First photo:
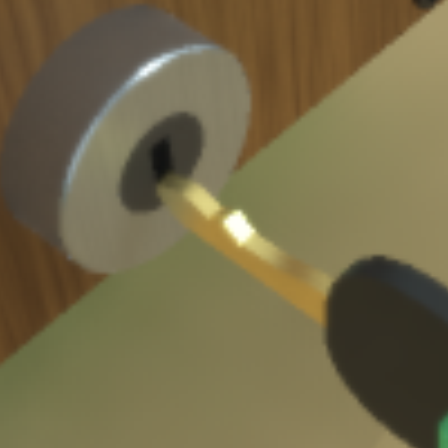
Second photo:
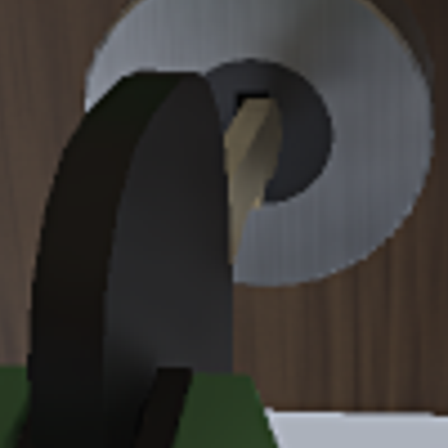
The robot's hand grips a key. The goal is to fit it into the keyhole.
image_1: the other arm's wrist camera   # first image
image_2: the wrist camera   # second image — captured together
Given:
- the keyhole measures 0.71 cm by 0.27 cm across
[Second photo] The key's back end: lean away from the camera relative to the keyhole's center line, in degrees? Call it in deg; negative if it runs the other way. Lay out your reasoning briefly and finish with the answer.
Leading end at (267, 127)
30 mm back along its center line: (183, 294)
If it were straight, that would be at (205, 338)
The difference has a component of 34.8 px towards the camera
At about 15.06 px/mm, that's 34.8 / 15.06 = 2.3 mm
Its back end leans asin(2.3 / 30) = 4° that way, so its leading end points away from the camera
Final answer: -4
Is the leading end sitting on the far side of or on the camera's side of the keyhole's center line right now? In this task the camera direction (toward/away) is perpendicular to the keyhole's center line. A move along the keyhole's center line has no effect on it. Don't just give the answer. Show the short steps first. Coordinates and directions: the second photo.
The second photo: leading end at (267, 127), keyhole at (254, 133)
The first photo: leading end at (163, 183), keyhole at (162, 163)
Let g be the gap along the axis, d the offset away from the second photo's camera, and s the offset to the right in the second photo
s ≈ 0.9 mm
In the second photo it looks -0.8 mm out along the axis: 0.42 g + 0.91 d - 0.01 s = -0.8
In the first photo it looks 1.4 mm out along the axis: 0.84 g - 0.37 d - 0.39 s = 1.4
Solving: g = 1.4 mm, d = -1.5 mm
Final answer: camera's side
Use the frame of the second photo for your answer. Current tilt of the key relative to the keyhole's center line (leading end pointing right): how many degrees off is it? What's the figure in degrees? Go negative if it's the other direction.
4
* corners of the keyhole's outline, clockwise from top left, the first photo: (149, 148), (167, 134), (175, 178), (157, 192)
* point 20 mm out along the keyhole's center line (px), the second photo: (214, 257)
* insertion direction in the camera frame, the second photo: [0.05, -0.43, 0.90]
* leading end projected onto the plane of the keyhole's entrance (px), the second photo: (269, 120)
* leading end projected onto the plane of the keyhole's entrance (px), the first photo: (154, 177)
